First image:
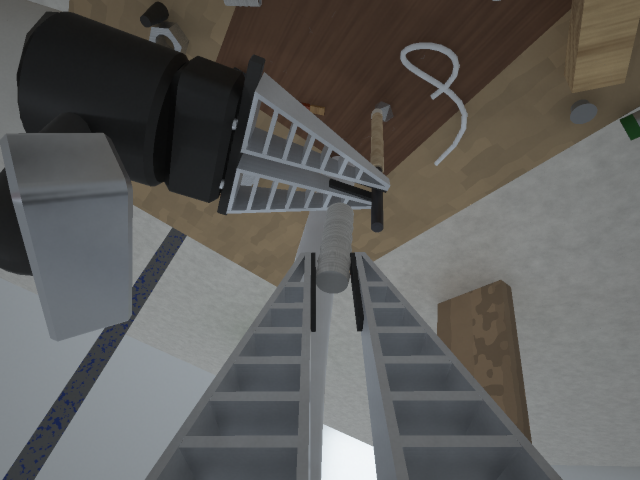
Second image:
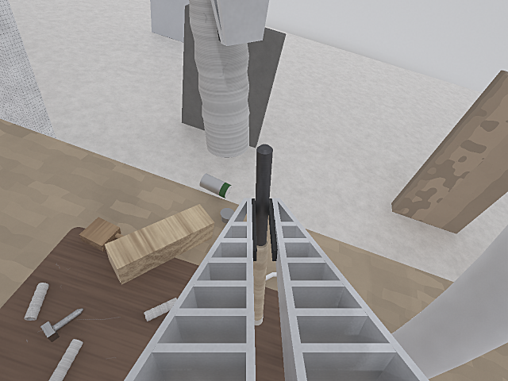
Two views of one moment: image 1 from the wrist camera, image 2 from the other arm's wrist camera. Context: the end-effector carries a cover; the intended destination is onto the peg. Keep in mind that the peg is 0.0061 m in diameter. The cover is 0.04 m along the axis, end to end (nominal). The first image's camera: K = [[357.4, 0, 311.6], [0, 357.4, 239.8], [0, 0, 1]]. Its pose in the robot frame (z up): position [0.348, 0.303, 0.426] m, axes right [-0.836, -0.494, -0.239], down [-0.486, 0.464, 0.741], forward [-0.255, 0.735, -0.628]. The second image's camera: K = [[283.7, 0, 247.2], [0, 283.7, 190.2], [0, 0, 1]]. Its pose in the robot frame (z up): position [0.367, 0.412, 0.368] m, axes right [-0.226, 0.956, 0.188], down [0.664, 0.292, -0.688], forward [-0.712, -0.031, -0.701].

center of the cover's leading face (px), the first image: (340, 213)
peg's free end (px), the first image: (377, 228)
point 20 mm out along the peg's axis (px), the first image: (377, 257)
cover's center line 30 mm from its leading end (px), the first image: (334, 262)
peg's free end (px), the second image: (264, 147)
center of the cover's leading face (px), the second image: (228, 146)
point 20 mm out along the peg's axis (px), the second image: (267, 94)
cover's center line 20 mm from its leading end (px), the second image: (222, 70)
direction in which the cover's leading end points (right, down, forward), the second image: [0.01, 0.74, 0.68]
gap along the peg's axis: 15.7 mm
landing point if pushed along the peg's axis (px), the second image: (230, 188)
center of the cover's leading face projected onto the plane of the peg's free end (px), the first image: (342, 193)

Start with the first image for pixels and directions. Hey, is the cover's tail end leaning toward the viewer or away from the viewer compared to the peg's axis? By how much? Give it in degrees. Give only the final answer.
0°

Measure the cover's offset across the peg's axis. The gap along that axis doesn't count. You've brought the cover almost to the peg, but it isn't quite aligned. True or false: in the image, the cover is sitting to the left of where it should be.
True

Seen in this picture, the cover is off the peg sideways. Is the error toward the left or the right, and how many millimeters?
Toward the left, 16.7 mm

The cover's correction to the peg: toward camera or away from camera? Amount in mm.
Away from camera, 19.0 mm.
